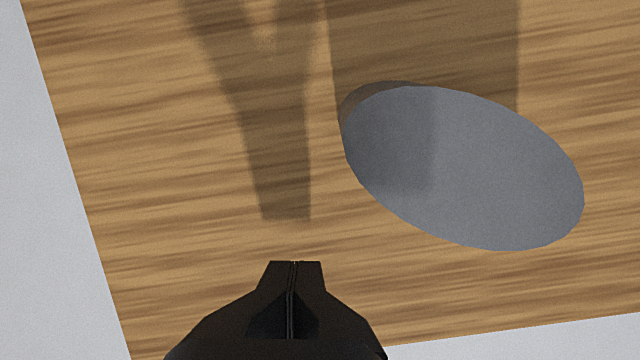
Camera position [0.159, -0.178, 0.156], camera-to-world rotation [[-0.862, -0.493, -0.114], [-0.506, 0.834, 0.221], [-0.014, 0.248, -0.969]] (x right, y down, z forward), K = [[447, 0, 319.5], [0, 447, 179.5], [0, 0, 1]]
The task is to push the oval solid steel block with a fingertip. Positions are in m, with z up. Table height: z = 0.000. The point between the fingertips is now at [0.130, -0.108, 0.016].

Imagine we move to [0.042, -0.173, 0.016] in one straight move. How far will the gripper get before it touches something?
All the way
